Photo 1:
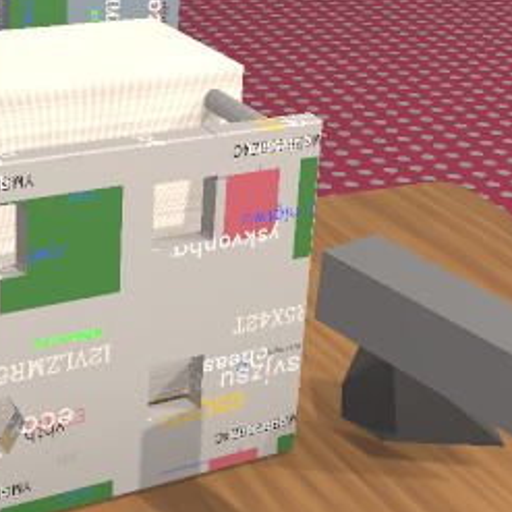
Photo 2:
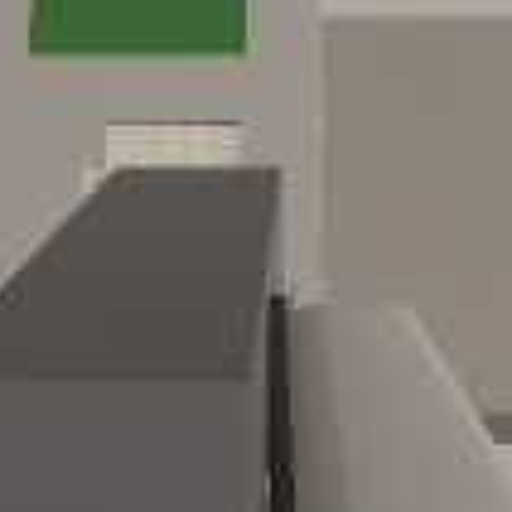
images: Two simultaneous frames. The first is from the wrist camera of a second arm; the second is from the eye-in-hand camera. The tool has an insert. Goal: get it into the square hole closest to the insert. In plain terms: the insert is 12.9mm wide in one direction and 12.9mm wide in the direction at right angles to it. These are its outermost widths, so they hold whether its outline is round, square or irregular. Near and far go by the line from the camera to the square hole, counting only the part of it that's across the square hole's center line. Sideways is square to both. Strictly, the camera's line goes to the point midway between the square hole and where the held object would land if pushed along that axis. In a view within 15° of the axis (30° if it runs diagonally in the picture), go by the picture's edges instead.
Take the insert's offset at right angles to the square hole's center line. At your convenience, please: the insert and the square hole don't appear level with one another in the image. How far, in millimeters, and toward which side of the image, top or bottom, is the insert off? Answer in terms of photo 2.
Toward the bottom, 7.9 mm

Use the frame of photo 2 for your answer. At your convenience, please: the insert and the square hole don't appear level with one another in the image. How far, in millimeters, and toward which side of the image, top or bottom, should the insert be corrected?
Toward the top, 7.9 mm

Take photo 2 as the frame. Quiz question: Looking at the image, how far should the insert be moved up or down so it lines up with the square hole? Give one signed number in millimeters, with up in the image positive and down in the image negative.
+7.9 mm

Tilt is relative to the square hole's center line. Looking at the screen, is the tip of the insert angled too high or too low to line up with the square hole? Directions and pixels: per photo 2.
Too high

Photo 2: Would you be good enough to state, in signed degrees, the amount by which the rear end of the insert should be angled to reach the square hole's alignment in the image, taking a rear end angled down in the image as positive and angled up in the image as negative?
-11°

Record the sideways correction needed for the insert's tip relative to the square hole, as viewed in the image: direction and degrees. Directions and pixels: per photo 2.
Left, 3°

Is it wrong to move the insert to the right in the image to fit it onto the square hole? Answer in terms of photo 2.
Yes

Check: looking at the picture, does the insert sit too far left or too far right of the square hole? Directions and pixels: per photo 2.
Too far right

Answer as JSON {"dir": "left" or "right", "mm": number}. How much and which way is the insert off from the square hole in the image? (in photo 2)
{"dir": "right", "mm": 3.5}
